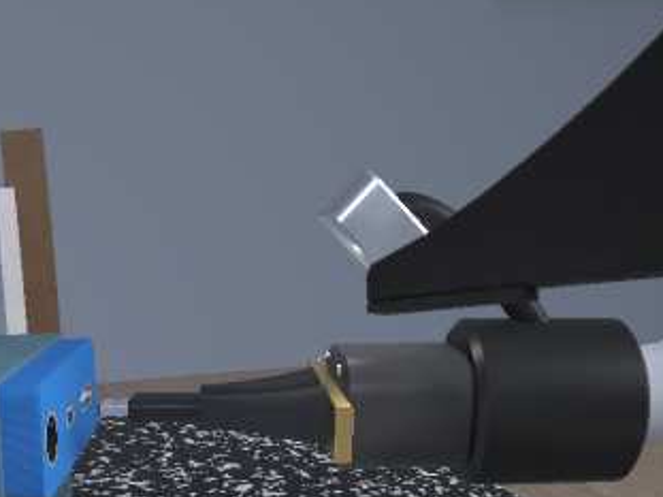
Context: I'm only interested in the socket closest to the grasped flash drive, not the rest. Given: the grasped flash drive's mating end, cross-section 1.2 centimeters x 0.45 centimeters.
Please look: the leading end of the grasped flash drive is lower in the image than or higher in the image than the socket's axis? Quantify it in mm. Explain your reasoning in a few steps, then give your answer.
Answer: Tip at [102, 407], socket at [70, 415]
Gap along the axis ≈ 13.5 mm
Pushed straight in, it lands at [70, 407]
Its miss has a component of 7.8 px toward the top of the picture
Scale that way ≈ 2.45 px/mm
Offset = 7.8 / 2.45 = 3.2 mm
Answer: 3.2 mm higher
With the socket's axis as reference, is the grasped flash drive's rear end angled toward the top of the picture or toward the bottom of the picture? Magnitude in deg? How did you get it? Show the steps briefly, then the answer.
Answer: Tip at [102, 407]
30 mm back along its center line: [175, 407]
If it were straight, that would be at [176, 406]
The difference has a component of 0.6 px toward the bottom of the picture
At about 2.53 px/mm, that's 0.6 / 2.53 = 0.2 mm
Its rear end leans asin(0.2 / 30) = 0° that way
Answer: 0°
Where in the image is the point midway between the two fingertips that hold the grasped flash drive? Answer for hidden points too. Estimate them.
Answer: [200, 406]
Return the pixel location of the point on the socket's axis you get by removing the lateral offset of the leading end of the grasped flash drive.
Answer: [103, 415]
